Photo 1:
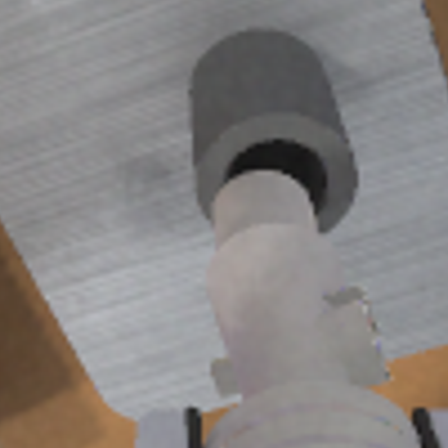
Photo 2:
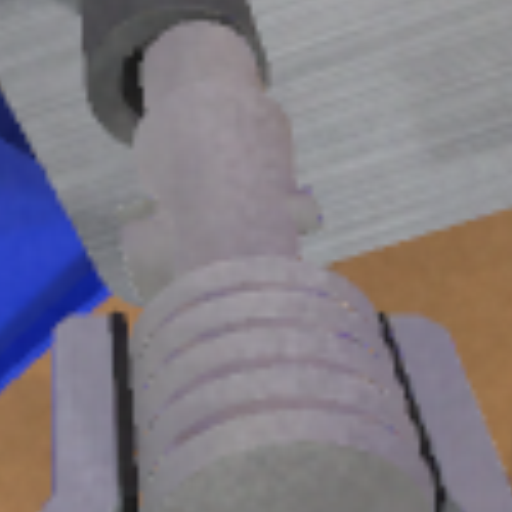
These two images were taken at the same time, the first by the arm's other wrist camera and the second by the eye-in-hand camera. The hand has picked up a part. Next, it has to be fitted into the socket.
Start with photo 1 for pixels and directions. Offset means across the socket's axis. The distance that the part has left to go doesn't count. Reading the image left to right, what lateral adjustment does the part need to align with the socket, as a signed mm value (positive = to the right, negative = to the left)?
+3 mm
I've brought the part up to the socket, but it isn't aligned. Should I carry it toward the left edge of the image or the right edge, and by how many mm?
The right edge, 3 mm
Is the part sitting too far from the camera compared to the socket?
Yes
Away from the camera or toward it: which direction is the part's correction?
Toward the camera.
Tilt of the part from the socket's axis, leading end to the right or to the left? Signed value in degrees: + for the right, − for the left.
-1
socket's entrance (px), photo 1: [276, 185]
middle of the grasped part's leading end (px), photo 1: [261, 209]
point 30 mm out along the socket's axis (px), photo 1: [306, 334]
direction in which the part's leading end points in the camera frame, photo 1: [0.00, -0.44, 0.90]
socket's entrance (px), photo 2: [177, 84]
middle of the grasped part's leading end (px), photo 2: [197, 67]
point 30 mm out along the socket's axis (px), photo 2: [212, 259]
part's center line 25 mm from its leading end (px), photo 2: [225, 206]
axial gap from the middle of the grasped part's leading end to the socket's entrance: 1 mm
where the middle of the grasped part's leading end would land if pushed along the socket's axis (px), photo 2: [196, 62]
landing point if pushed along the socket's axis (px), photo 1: [260, 205]
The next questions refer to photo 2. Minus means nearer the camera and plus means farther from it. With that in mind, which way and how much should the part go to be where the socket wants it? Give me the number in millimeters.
+3 mm
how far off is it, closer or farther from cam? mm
closer, 3 mm
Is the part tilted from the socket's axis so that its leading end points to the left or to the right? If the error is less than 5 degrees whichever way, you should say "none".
none
